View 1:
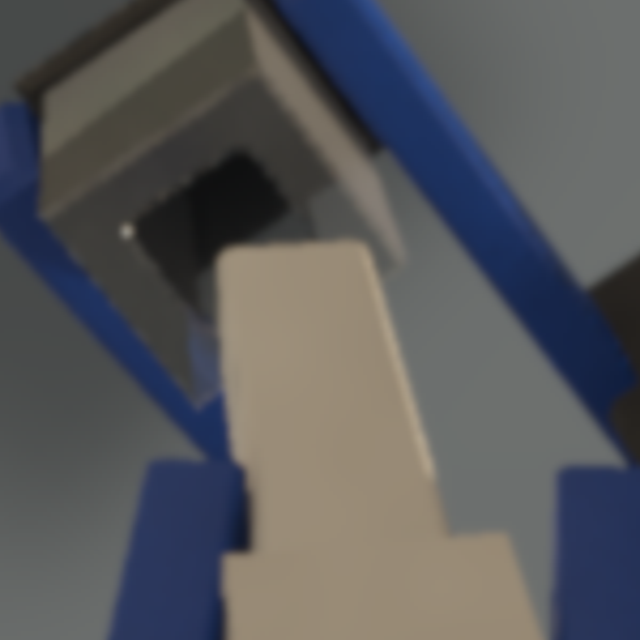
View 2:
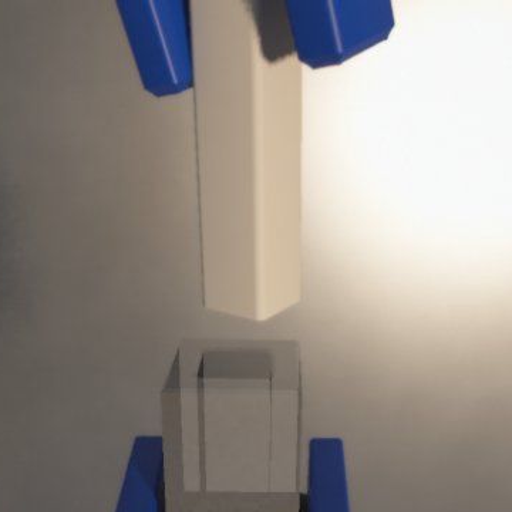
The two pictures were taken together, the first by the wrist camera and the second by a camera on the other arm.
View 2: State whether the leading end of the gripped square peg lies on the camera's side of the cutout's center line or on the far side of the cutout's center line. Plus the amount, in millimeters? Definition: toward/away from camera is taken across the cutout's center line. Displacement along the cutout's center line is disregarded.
camera's side, 2.7 mm

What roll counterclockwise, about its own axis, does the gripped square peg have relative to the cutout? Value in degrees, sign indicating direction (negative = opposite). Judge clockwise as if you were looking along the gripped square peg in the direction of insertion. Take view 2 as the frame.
-33

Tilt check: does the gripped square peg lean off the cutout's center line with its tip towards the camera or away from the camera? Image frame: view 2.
away

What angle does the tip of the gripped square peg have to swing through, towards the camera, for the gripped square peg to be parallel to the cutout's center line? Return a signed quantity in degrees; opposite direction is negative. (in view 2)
+2

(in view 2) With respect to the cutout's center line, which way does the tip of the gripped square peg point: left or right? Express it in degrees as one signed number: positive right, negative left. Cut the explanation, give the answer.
+1

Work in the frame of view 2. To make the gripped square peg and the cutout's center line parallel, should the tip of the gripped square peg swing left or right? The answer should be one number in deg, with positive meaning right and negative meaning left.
-1
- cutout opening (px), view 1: (227, 242)
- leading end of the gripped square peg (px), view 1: (294, 313)
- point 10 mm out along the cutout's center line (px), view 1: (237, 311)
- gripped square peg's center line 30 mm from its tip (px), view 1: (359, 621)
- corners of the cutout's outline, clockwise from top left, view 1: (124, 228), (244, 146), (327, 255), (210, 336)
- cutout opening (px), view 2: (235, 362)
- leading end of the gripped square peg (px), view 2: (252, 302)
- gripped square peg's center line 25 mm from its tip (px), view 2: (247, 50)
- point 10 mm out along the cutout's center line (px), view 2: (234, 277)
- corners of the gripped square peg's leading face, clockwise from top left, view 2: (199, 306), (243, 284), (303, 298), (261, 321)
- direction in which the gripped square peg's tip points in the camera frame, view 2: [-0.01, 0.92, 0.40]
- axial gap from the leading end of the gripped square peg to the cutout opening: 8.1 mm
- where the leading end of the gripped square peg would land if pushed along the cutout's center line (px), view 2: (252, 371)
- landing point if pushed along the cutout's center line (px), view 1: (282, 257)

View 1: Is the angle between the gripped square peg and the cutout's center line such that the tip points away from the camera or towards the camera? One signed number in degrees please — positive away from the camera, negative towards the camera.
-2

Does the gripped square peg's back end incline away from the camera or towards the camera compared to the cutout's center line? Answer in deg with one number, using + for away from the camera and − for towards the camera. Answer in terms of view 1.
+2
